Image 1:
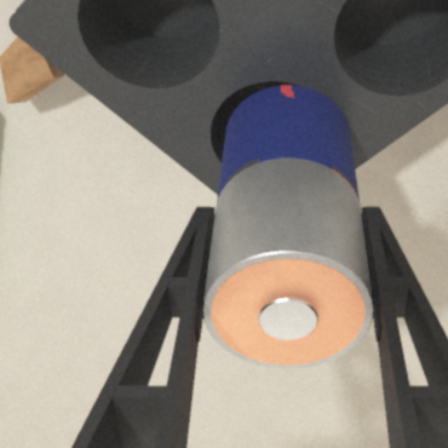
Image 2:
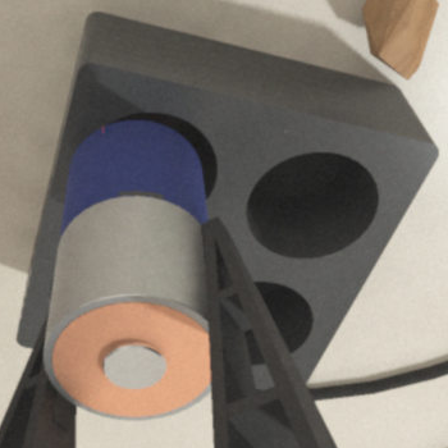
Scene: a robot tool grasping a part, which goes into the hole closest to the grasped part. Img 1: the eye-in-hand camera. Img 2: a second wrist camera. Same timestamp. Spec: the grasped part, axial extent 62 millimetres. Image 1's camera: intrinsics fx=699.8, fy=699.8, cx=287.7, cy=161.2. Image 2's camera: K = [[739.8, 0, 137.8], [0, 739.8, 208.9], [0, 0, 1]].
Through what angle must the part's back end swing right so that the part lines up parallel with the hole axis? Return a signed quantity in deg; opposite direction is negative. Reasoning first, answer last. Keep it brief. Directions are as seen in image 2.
Leading end at (135, 177)
50 mm back along its center line: (134, 320)
If it were straight, that would be at (134, 320)
The difference has a component of 0.0 px right
At about 5.19 px/mm, that's 0.0 / 5.19 = 0.0 mm
Its back end leans asin(0.0 / 50) = 0° that way
Answer: 0
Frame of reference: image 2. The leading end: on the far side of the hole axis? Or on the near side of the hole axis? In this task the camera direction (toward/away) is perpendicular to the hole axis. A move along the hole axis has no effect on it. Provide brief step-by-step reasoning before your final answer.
Image 2: leading end at (135, 177), hole at (149, 172)
Image 1: leading end at (288, 139), hole at (274, 137)
Let g be the gap along the axis, d the offset away from image 2's camera, and s the offset to the right in image 2
s ≈ -3.5 mm
In image 2 it looks 1.3 mm out along the axis: 0.54 g + 0.84 d + 0.01 s = 1.3
In image 1 it looks 0.5 mm out along the axis: 0.55 g - 0.72 d - 0.41 s = 0.5
Solving: g = 0.2 mm, d = 1.5 mm
Answer: Far side
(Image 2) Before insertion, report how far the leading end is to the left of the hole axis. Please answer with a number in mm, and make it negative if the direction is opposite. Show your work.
Leading end at (135, 177), hole at (149, 172)
Gap along the axis ≈ 0.2 mm
Pushed straight in, it lands at (135, 177)
Its miss has a component of 14.1 px left
Scale that way ≈ 4.05 px/mm
Offset = 14.1 / 4.05 = 3.5 mm
Answer: 3.5
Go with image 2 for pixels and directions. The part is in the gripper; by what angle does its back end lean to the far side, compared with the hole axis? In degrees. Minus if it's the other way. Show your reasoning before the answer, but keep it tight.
If it were straight, the part would be seen about 33° from end-on
It's seen about 33° from end-on
Its back end leans 33 - 33 = 0°
Answer: 0
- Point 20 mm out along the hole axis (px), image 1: (272, 183)
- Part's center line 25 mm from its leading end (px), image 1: (288, 198)
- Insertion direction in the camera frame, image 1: [0.00, -0.58, 0.81]
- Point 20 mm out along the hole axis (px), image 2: (150, 220)
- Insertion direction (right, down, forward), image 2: [0.00, -0.58, 0.81]
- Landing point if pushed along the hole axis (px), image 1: (288, 139)
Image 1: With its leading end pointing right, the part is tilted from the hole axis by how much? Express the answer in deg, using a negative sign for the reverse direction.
0
